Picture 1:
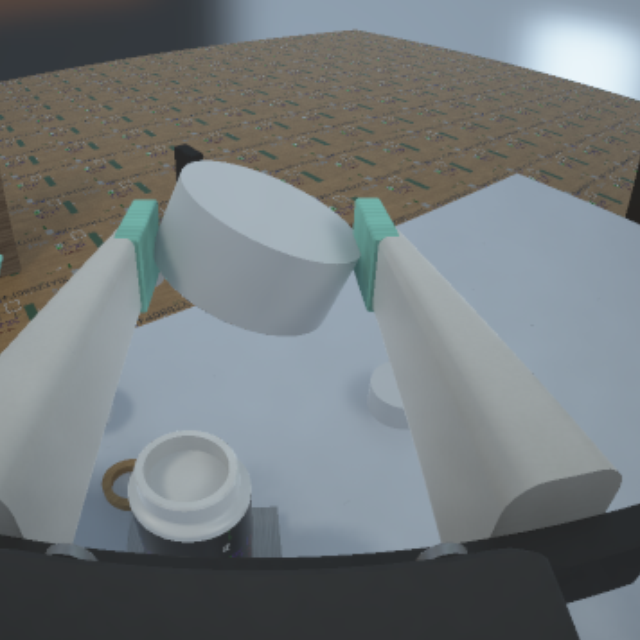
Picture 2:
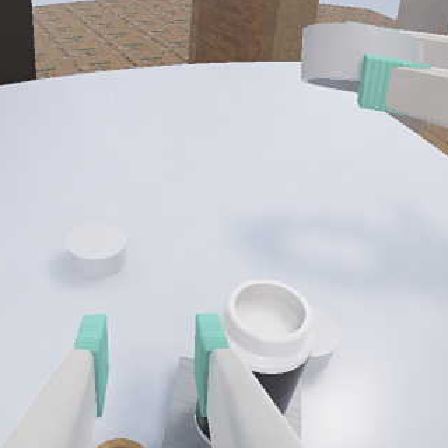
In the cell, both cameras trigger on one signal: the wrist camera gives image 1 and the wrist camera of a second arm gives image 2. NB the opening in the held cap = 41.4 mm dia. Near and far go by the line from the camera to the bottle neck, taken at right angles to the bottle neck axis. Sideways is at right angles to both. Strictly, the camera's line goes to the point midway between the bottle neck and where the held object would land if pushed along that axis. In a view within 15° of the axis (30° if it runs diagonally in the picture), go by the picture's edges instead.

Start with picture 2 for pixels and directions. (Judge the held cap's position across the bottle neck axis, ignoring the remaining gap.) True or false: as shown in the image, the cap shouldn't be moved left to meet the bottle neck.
False
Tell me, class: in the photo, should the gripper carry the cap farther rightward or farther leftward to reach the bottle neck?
It should carry it farther leftward.
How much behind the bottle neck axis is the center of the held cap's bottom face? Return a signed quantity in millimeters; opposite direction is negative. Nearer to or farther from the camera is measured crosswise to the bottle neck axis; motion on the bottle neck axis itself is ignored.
+25
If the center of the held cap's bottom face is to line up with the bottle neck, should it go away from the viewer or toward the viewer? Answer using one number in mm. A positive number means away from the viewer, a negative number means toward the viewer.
-25
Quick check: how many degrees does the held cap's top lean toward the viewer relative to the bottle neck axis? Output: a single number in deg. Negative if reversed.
-23
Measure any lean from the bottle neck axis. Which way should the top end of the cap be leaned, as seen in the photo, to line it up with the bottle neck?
Right
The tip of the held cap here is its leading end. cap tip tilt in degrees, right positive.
8
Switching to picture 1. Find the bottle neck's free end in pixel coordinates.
(186, 467)
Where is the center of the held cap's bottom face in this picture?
(241, 276)
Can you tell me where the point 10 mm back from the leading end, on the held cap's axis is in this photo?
(257, 242)
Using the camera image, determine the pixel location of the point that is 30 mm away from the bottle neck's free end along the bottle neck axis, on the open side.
(178, 415)
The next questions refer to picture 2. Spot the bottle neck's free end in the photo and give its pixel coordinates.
(270, 308)
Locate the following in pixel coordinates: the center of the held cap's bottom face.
(360, 87)
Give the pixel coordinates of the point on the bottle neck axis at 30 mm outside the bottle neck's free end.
(285, 256)
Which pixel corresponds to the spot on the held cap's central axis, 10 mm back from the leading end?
(361, 62)
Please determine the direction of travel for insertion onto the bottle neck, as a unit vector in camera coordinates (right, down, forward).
[-0.02, 0.70, 0.71]
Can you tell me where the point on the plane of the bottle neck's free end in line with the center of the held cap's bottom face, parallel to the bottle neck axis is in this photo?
(305, 281)
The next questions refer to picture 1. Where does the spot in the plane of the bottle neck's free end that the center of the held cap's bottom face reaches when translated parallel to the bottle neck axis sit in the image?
(247, 502)
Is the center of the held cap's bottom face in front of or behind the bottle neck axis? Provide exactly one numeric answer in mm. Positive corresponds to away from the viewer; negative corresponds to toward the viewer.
-19
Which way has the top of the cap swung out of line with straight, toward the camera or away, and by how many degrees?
Away from the camera, 2°
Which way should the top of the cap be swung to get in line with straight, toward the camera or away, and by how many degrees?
Toward the camera, 2°
